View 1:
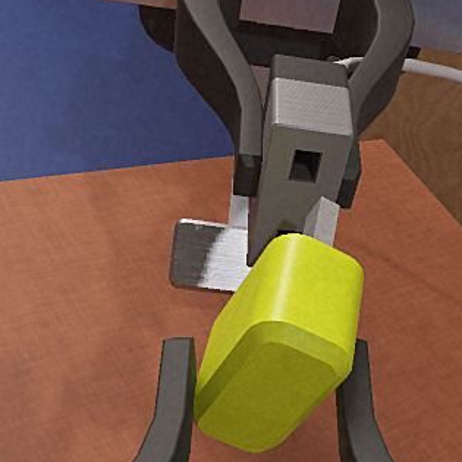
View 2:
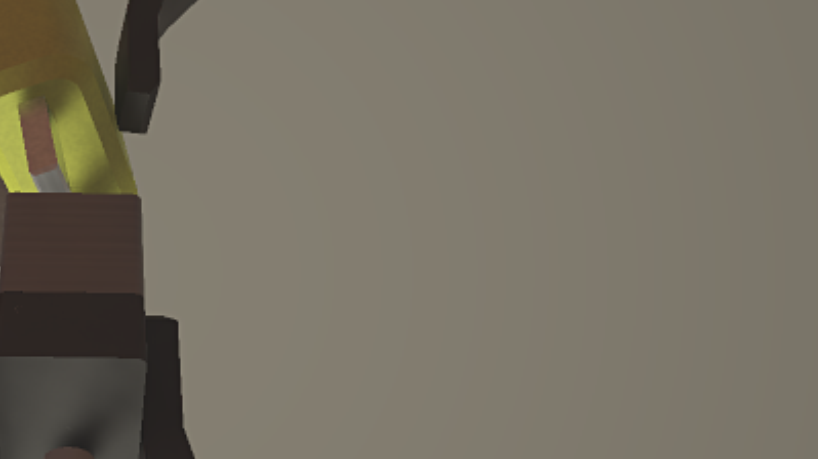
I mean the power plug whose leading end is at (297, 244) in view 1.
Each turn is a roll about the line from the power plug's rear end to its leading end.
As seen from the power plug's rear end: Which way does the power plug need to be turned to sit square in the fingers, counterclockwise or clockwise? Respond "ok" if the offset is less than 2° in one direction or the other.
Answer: Counterclockwise
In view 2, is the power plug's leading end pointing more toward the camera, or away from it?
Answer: Toward
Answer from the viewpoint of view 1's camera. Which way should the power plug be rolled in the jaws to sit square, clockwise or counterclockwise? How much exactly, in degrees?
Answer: Counterclockwise, 26°
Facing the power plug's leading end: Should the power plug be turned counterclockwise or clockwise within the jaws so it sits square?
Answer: Clockwise
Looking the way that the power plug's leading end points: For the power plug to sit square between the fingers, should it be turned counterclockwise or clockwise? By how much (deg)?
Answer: Counterclockwise, 26°
